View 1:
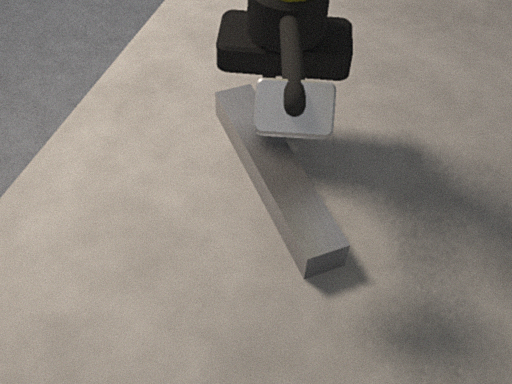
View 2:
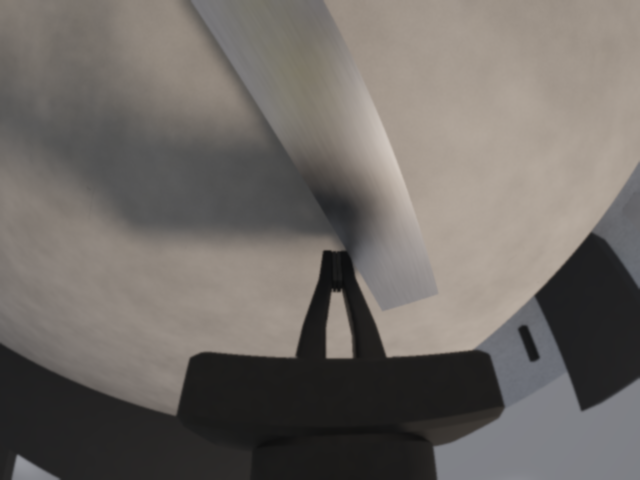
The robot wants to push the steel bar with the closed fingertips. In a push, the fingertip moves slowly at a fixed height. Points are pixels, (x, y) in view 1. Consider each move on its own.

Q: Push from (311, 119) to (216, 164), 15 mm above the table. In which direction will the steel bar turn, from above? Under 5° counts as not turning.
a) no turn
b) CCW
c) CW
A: b

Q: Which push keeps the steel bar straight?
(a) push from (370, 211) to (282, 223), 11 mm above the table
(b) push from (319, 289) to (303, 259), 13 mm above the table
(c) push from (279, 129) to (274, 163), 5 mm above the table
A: (b)

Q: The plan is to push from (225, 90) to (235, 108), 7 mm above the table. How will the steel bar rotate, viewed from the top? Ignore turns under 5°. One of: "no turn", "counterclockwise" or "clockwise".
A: no turn

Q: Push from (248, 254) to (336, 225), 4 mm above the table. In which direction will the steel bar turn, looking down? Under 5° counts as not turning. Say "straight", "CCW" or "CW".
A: CCW

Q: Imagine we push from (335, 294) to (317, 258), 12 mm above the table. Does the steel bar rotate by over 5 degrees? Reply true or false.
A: false

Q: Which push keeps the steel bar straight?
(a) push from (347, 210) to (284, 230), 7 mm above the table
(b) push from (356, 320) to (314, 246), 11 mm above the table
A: (b)

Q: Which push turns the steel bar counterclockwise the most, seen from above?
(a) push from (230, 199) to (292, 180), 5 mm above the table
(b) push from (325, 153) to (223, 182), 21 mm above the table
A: (a)

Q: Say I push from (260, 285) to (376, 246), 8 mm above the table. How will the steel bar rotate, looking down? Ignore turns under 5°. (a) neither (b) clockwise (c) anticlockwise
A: c

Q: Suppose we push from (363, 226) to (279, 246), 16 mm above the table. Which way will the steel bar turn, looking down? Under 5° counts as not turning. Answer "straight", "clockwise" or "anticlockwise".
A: clockwise

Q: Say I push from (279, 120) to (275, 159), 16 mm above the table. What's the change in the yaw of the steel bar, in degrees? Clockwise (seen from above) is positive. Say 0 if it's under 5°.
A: -11
